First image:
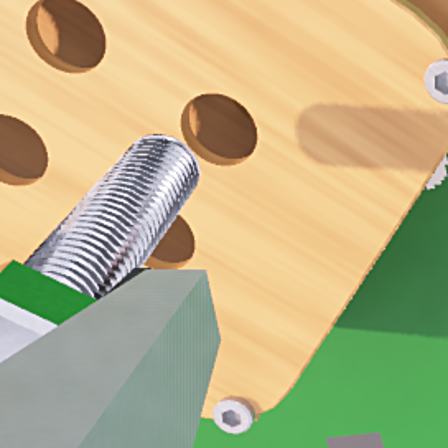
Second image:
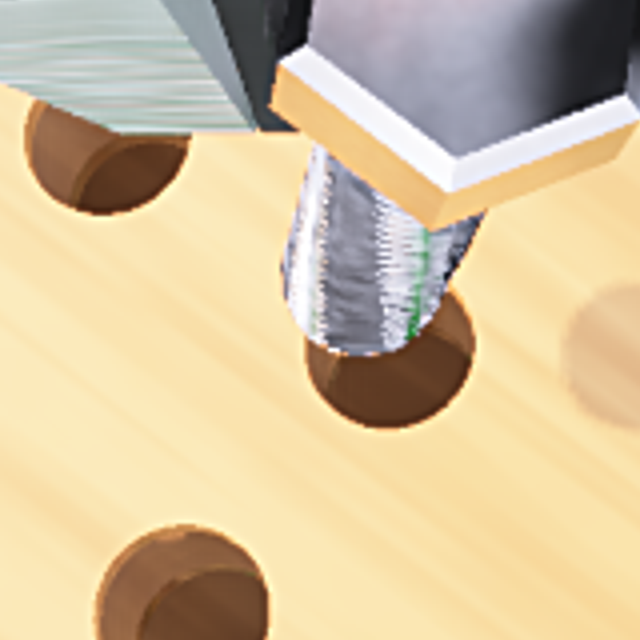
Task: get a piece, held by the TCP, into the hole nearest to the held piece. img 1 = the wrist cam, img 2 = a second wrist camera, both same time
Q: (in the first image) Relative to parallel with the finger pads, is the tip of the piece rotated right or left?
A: left

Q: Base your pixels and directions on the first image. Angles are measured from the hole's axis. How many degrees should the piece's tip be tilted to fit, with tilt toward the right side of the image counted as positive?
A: 9°

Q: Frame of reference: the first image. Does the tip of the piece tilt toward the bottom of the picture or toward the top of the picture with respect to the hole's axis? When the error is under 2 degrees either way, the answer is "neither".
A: neither

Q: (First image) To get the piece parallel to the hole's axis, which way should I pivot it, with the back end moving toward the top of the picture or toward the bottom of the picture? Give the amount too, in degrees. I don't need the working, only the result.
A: 0 degrees

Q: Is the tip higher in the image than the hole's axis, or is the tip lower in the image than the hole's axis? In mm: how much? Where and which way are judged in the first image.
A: 0.4 mm higher

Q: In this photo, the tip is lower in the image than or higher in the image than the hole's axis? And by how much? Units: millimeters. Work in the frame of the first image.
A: 0.4 mm higher

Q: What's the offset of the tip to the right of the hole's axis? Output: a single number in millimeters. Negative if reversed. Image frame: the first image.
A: -0.8

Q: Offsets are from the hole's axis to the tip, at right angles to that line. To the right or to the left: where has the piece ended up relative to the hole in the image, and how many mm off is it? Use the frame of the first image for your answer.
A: To the left, 0.8 mm

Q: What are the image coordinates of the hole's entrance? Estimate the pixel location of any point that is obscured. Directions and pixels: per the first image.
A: (219, 130)

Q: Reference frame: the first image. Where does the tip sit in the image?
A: (163, 166)

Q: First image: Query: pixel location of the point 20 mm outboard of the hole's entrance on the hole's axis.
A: (162, 176)

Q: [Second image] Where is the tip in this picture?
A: (360, 279)

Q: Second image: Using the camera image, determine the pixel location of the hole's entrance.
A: (389, 343)

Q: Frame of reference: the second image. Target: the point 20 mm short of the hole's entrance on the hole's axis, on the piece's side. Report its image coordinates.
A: (370, 276)

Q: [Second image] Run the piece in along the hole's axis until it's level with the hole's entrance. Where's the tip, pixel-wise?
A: (377, 338)

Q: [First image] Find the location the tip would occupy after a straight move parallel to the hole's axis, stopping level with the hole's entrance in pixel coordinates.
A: (213, 127)
